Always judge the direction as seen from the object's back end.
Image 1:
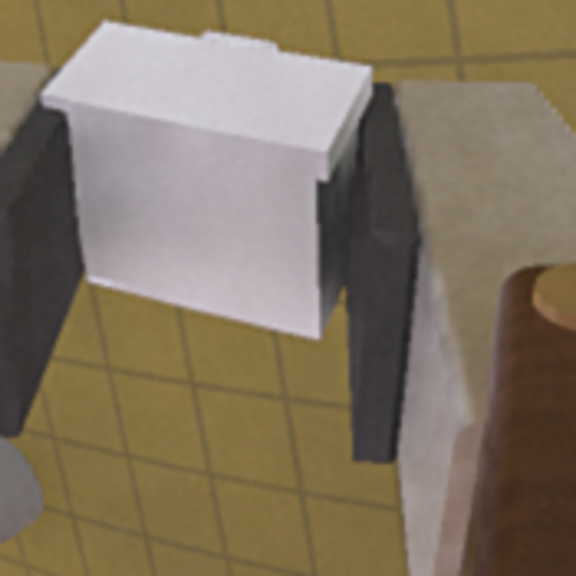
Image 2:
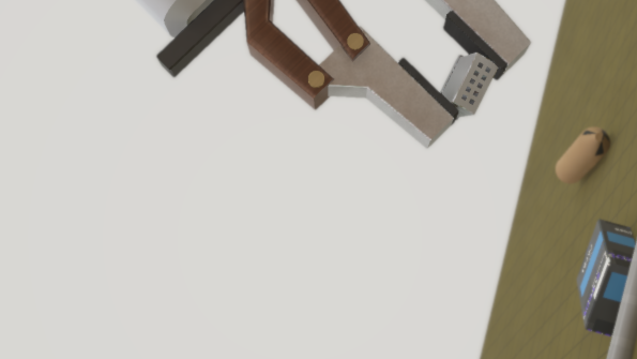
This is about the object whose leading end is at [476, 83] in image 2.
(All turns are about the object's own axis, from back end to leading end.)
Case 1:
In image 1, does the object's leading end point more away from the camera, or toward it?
Away
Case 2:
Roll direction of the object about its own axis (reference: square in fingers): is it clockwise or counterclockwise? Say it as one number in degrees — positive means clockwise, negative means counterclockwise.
18
